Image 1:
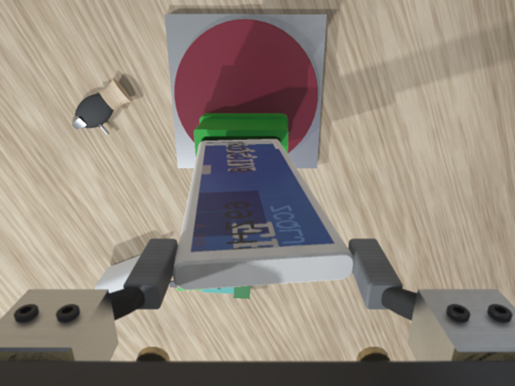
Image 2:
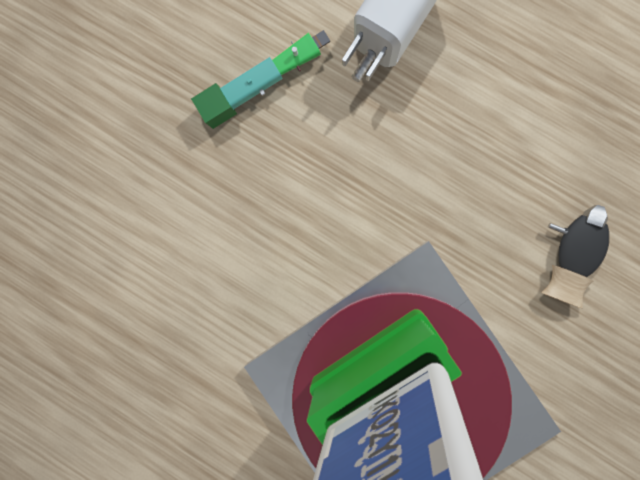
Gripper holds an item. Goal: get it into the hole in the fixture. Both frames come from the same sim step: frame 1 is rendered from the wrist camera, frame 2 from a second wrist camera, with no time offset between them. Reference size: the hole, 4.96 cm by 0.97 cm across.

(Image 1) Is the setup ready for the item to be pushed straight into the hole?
No. Tilt the item's back end 6° to the left, pivoting on its tip. Then slide it straight in.

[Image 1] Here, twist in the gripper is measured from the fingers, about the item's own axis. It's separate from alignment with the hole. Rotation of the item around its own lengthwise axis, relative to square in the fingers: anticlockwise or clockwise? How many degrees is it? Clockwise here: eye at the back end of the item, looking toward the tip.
0°
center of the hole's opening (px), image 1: (241,144)
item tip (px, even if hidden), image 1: (239,147)
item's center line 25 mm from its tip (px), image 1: (242,158)
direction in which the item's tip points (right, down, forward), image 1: [-0.11, -0.36, 0.92]
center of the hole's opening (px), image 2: (383,397)
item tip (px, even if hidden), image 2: (386,405)
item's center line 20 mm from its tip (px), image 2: (385,434)
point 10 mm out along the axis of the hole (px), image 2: (385,407)
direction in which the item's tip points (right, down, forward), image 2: [0.14, -0.07, 0.99]
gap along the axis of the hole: 8 mm
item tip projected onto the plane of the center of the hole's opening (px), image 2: (384,397)
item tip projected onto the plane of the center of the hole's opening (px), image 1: (240,143)

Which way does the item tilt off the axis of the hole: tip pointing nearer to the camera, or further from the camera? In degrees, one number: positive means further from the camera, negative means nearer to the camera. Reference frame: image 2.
-3

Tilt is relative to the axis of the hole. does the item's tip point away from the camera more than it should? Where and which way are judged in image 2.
no

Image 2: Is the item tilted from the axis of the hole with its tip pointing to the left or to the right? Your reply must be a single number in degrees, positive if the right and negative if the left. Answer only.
6

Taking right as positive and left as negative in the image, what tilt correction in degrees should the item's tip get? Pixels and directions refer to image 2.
-6°
